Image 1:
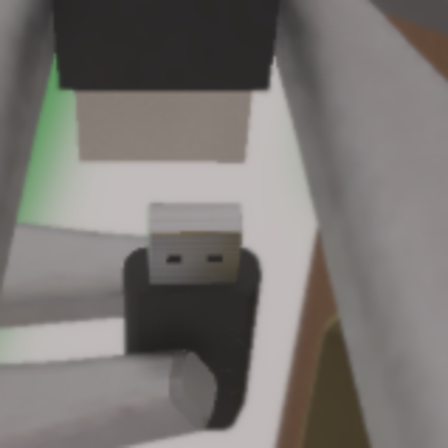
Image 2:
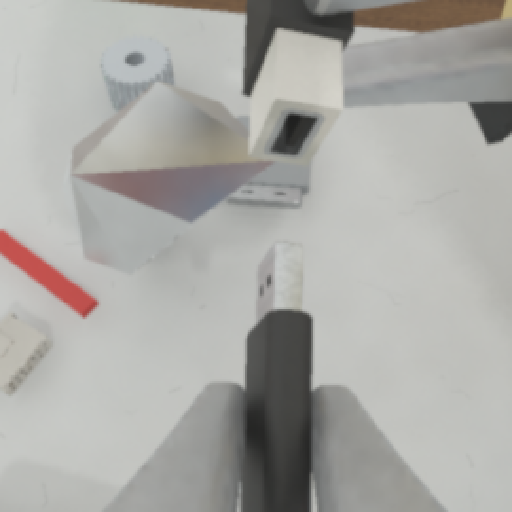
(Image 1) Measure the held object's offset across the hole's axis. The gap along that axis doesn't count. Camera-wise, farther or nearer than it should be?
Farther

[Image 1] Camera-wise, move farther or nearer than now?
Nearer

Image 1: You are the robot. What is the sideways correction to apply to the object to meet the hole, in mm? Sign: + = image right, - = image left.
-4.4 mm

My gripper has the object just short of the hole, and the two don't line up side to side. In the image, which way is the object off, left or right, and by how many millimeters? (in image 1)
Right, 4.4 mm
